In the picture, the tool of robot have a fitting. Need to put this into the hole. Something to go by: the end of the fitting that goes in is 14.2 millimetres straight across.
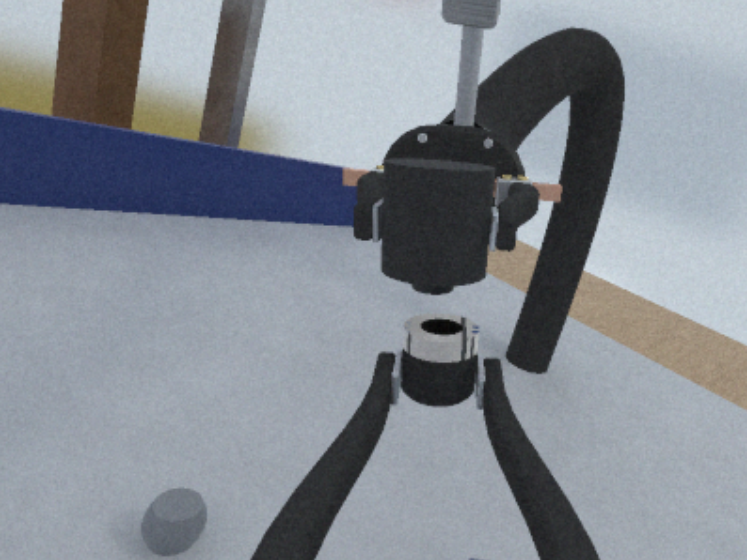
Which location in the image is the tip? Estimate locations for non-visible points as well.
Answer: (432, 288)
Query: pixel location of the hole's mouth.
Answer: (441, 326)
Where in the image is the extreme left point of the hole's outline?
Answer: (420, 325)
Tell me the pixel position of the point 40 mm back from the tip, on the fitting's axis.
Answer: (440, 166)
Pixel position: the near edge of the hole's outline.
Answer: (441, 335)
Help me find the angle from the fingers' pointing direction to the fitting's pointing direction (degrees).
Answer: 90.0°
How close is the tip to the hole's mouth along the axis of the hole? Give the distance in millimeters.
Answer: 13 mm
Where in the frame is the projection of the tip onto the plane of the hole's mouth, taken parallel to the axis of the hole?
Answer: (430, 325)
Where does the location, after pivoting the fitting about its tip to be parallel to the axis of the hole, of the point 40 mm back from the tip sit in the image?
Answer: (440, 166)
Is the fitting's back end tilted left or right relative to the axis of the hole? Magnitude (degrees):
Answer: 0.0°
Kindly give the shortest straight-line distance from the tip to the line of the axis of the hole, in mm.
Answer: 4 mm
